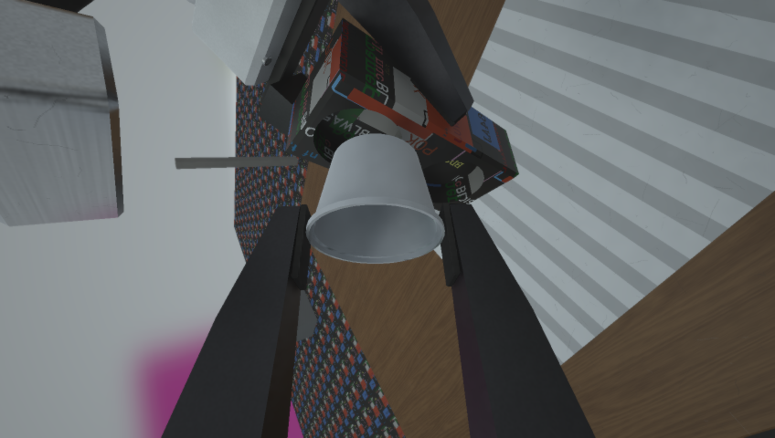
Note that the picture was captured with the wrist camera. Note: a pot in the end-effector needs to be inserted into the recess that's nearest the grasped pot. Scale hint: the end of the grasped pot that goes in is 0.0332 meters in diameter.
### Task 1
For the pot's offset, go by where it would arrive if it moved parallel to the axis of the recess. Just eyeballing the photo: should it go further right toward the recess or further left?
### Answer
It should go further left.

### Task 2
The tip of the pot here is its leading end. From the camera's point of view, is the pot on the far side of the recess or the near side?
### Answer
The near side

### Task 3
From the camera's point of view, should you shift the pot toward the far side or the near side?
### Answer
The far side

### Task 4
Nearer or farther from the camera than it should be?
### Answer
nearer
